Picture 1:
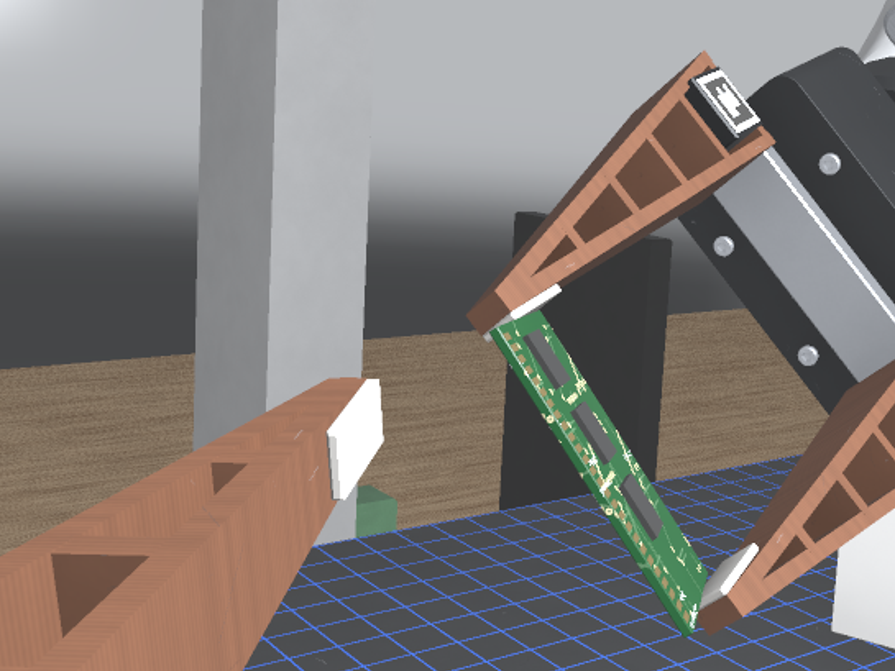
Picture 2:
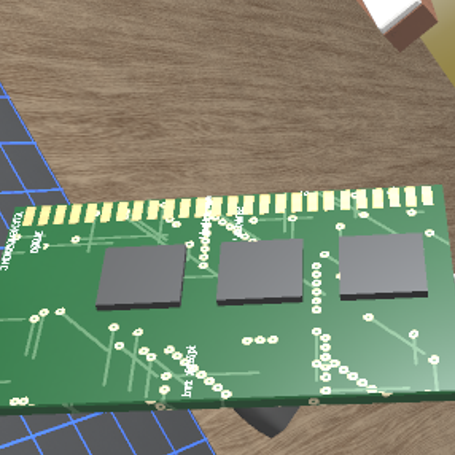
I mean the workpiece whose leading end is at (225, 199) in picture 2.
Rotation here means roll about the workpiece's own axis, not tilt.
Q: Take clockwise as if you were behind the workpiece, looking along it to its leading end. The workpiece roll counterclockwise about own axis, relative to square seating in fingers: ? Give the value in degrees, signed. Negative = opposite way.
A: +5

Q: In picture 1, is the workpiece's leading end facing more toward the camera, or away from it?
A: Toward

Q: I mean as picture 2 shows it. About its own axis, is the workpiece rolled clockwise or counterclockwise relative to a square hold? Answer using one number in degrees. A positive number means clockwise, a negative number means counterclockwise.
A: -5

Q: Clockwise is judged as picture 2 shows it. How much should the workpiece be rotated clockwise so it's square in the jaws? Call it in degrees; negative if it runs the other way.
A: +5

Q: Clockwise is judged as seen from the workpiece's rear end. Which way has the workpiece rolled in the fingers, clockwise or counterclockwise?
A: Counterclockwise
